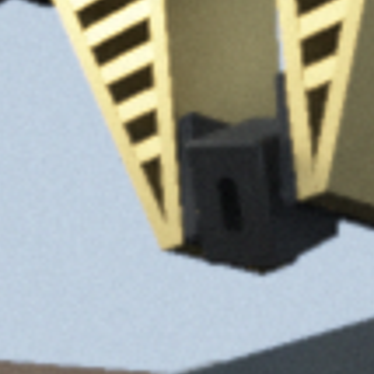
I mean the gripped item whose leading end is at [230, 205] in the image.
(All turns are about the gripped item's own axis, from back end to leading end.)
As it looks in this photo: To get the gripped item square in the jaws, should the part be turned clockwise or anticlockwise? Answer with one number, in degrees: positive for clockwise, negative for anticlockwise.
-17
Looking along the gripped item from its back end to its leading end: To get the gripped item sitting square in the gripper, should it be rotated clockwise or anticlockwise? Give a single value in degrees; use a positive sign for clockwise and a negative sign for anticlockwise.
17
